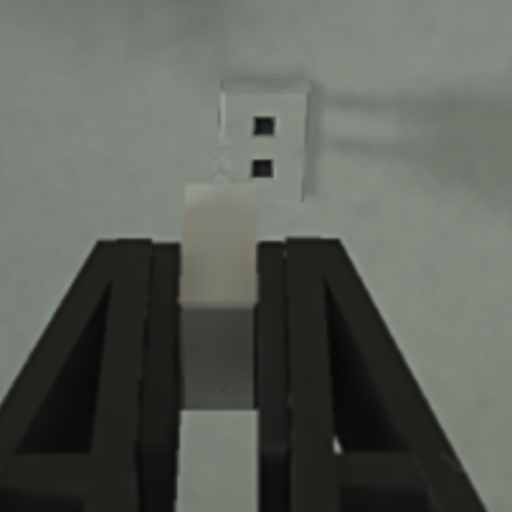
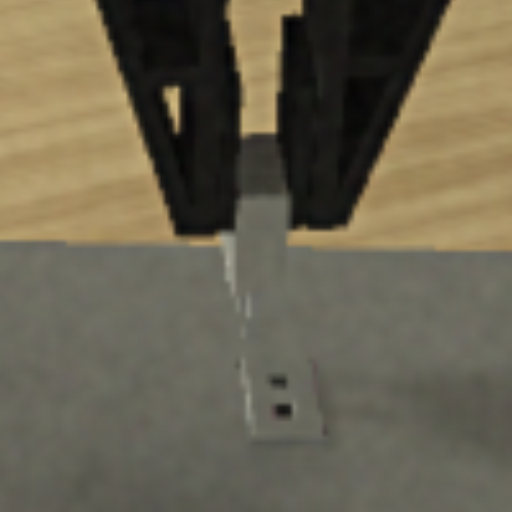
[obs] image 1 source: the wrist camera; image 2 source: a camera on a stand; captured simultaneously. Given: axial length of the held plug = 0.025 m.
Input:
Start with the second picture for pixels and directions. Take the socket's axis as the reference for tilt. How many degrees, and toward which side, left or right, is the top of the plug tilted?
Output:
5 degrees, left
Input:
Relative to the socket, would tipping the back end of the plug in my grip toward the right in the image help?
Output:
Yes
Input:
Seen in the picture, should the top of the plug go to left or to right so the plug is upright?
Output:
right
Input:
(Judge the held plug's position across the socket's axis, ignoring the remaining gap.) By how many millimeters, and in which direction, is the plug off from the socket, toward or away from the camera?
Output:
2.6 mm away from the camera
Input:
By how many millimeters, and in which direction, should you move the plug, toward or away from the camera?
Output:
2.6 mm toward the camera
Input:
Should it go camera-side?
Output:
Yes.
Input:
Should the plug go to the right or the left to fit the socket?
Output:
It should go to the right.
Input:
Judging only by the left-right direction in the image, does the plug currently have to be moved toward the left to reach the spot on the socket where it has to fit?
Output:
No
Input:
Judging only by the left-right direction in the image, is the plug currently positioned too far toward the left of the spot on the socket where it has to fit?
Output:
Yes
